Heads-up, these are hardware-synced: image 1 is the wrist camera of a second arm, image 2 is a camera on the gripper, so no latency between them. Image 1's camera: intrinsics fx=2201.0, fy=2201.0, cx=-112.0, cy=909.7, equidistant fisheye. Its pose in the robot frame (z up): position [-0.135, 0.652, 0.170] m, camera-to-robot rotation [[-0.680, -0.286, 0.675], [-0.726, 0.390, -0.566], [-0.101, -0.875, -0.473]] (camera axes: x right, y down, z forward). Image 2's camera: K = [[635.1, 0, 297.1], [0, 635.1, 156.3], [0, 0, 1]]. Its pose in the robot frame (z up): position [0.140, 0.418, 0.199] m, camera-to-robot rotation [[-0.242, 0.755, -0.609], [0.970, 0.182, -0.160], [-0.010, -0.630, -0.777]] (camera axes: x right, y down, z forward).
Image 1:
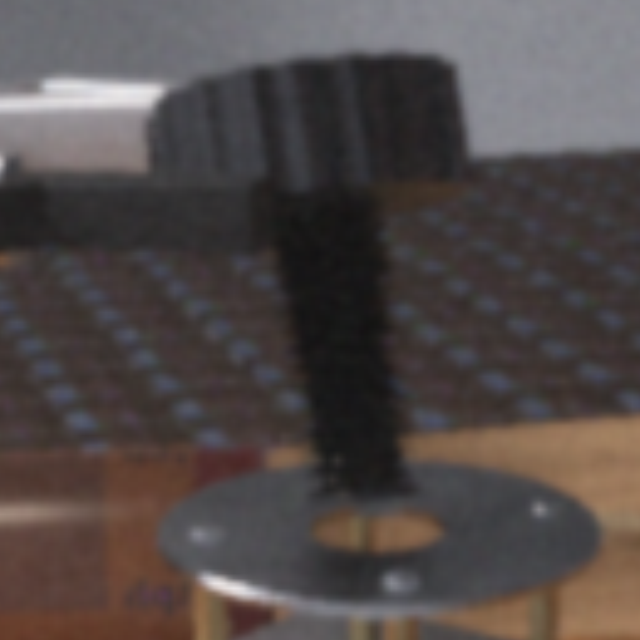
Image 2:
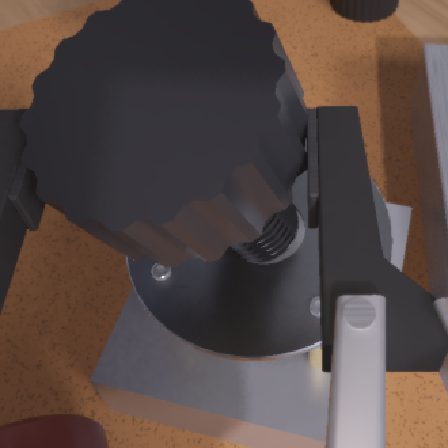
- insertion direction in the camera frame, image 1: [0.10, 0.88, 0.47]

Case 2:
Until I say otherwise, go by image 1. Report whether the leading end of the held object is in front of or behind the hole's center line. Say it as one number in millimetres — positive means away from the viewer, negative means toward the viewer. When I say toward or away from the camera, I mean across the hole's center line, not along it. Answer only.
1.0

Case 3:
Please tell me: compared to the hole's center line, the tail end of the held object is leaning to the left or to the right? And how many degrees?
left, 6°

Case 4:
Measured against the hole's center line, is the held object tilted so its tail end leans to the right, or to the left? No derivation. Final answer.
left
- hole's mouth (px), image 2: (265, 228)
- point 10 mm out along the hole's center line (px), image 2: (263, 206)

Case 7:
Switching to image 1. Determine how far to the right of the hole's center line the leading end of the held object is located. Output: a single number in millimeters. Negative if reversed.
-2.0

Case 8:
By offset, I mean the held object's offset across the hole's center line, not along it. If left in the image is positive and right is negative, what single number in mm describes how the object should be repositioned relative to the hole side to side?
-2.0 mm
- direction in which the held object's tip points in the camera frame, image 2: [0.25, 0.43, 0.87]
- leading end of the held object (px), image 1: (363, 500)
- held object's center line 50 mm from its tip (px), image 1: (319, 182)
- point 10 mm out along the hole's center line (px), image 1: (376, 465)
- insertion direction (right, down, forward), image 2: [0.01, 0.63, 0.78]
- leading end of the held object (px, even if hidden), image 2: (263, 227)
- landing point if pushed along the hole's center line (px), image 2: (264, 235)
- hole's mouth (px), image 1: (377, 527)
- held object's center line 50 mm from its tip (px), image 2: (184, 137)
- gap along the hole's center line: 4.0 mm

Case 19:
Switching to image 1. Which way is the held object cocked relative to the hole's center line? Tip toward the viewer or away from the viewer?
toward

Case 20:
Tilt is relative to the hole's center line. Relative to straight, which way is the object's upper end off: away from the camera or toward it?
Its upper end is off away from the camera.
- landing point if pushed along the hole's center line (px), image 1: (364, 525)

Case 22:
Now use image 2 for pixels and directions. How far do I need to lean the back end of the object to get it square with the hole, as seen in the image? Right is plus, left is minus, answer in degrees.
15°
